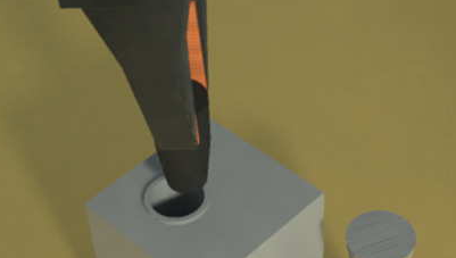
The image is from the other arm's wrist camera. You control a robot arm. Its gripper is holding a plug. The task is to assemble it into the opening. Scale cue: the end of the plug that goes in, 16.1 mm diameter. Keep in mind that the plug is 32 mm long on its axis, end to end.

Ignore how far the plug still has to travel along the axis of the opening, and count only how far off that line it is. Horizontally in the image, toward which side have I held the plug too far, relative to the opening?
The right.
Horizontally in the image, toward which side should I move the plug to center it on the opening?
The left.
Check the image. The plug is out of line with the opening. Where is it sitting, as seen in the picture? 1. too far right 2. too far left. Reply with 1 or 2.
1
